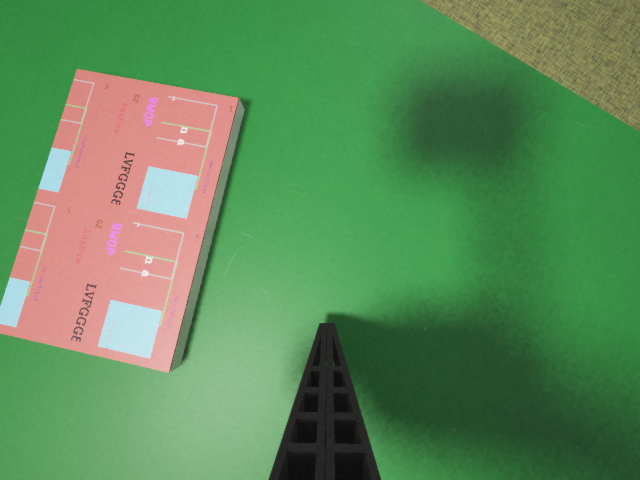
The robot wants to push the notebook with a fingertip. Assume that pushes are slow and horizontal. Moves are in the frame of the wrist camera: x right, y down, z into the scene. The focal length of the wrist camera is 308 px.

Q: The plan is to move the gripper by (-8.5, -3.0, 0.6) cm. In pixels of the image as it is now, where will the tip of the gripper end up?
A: (147, 264)

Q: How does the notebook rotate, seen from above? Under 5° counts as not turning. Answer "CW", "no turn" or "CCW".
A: CW
